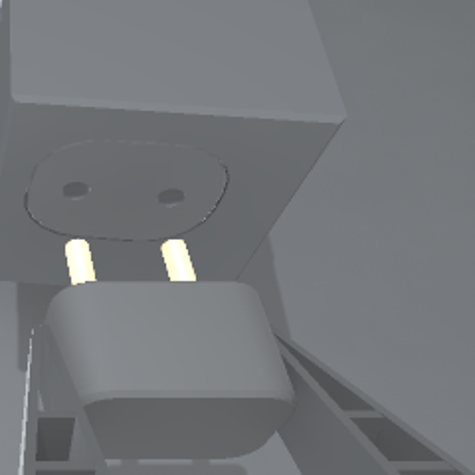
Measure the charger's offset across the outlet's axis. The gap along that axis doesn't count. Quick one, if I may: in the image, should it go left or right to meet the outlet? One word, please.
right

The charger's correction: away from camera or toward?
Toward the camera.

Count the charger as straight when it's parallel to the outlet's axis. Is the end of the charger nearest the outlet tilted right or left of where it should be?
left

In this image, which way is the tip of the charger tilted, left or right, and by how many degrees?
Left, 6 degrees
